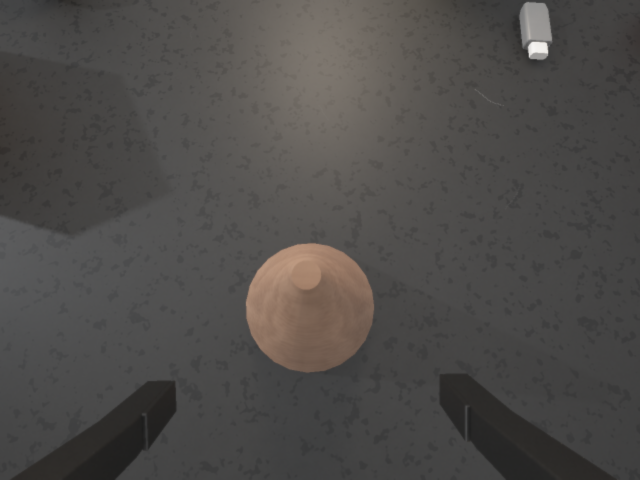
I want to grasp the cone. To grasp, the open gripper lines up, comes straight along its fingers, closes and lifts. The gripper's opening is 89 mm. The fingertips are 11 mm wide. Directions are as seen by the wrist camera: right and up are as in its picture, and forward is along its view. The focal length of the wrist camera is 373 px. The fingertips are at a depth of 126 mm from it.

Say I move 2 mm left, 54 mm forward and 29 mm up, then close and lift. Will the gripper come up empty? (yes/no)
no

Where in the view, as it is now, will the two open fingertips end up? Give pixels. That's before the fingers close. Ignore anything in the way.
(216, 288) and (400, 284)

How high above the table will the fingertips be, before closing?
58 mm

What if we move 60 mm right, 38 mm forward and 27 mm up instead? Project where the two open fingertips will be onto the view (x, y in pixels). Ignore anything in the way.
(346, 296) and (547, 292)

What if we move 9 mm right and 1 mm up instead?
(203, 393) and (465, 387)

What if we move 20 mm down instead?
(176, 454) and (439, 447)

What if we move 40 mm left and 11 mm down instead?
(56, 428) and (320, 421)
